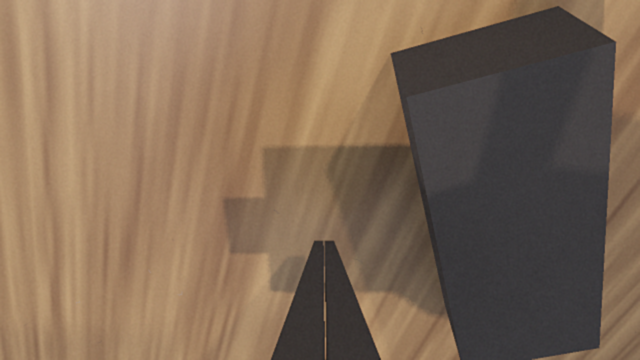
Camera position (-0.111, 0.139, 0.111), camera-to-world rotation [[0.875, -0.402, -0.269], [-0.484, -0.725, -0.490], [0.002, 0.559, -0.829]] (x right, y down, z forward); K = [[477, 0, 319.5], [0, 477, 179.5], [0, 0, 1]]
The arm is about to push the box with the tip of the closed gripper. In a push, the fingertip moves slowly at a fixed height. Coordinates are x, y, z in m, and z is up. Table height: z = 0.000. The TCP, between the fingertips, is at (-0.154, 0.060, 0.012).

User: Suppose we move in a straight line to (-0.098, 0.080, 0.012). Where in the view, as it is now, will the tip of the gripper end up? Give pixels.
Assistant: (497, 102)

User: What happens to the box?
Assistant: It slides, and turns clockwise by about 30° (seen from above).
